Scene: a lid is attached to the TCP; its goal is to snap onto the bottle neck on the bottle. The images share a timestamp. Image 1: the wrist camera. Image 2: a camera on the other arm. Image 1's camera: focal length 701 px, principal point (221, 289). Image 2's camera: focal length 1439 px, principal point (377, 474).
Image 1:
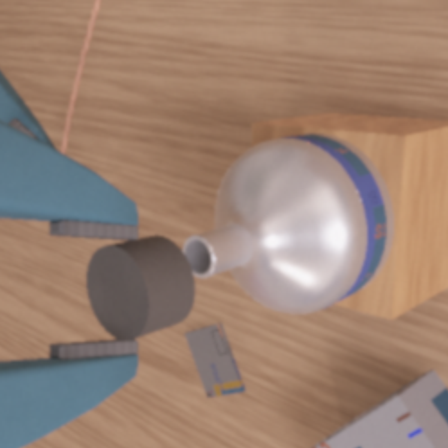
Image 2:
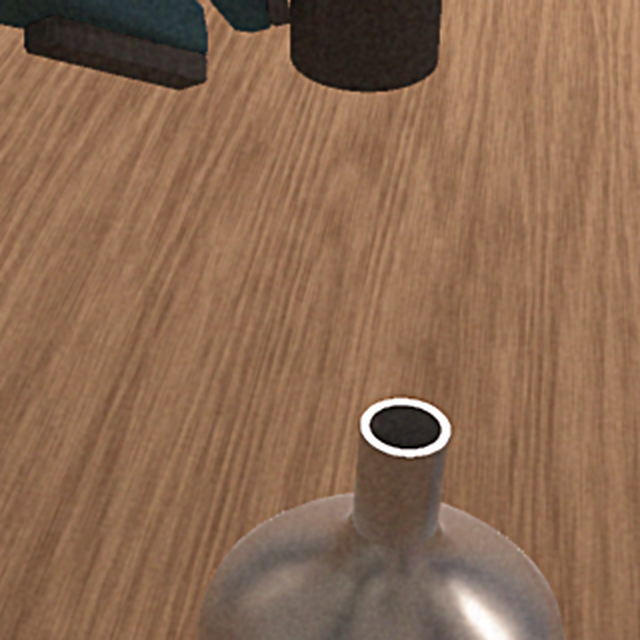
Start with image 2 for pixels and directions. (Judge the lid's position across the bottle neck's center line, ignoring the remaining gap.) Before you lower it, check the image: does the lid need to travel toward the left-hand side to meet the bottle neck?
No
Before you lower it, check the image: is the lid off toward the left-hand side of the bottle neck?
Yes
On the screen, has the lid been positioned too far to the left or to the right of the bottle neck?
It has been positioned too far to the left.
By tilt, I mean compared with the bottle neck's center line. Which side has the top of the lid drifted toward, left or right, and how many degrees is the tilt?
Left, 2.4°
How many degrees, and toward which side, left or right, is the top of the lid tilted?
2.4 degrees, left
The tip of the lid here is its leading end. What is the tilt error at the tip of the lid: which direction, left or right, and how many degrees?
Right, 2.4°
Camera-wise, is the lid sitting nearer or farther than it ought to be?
farther
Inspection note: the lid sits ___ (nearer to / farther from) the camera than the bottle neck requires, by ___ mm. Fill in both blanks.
Farther from, 24 mm
